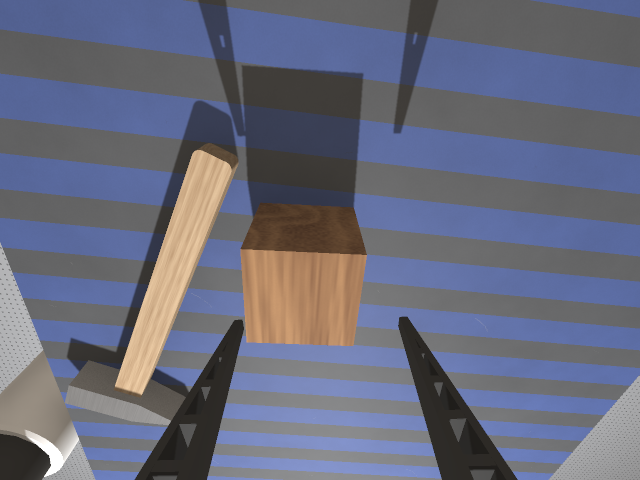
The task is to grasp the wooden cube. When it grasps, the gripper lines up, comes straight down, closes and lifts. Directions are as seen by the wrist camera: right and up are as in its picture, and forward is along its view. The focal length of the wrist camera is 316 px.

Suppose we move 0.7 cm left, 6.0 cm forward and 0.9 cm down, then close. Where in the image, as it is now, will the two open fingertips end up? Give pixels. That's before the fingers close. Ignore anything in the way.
(254, 314) and (367, 312)

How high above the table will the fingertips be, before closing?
1.9 cm

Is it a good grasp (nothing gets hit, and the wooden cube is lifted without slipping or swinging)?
No.
